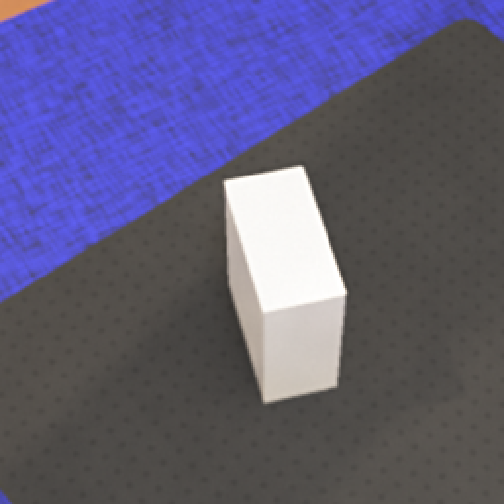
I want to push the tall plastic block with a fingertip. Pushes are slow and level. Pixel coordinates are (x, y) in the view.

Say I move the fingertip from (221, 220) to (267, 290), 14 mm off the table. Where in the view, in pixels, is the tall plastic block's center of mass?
(282, 288)

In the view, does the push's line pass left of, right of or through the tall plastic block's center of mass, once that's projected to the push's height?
Through it

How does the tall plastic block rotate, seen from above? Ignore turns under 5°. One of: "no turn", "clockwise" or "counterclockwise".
no turn
